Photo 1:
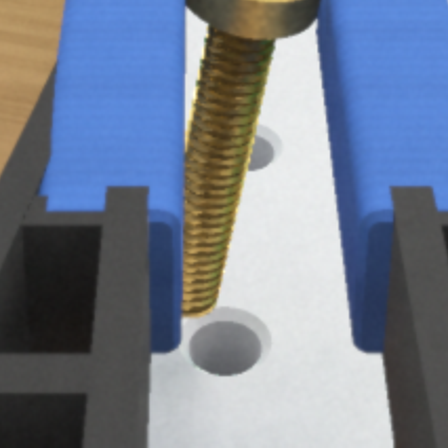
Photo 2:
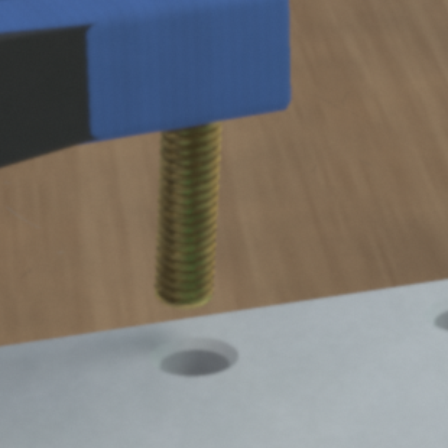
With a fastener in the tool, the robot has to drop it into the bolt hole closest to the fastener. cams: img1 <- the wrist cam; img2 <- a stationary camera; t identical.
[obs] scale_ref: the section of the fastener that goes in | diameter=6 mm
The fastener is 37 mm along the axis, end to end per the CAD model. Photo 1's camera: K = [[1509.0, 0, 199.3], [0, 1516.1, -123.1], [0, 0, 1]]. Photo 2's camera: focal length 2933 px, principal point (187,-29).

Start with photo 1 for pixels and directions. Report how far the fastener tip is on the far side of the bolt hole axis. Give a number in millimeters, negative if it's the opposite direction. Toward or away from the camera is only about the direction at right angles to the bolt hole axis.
0.4
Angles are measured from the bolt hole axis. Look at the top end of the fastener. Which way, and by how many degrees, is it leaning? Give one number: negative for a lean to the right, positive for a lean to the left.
-9.4°
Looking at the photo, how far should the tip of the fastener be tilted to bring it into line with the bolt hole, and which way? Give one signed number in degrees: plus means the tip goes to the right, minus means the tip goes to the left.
9.4°
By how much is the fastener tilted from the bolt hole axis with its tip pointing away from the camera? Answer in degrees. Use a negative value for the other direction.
-0.4
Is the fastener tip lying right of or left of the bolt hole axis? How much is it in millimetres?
3.6 mm left
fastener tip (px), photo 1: (185,296)
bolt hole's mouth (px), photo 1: (225,340)
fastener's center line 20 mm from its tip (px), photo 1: (223,121)
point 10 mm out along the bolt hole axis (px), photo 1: (225,258)
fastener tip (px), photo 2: (183,294)
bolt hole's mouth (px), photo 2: (194,356)
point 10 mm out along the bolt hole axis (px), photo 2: (191,262)
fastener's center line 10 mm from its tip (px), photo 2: (187,207)
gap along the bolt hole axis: 5.0 mm
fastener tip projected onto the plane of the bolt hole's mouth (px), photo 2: (184,341)
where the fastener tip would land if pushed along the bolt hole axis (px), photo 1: (186,337)
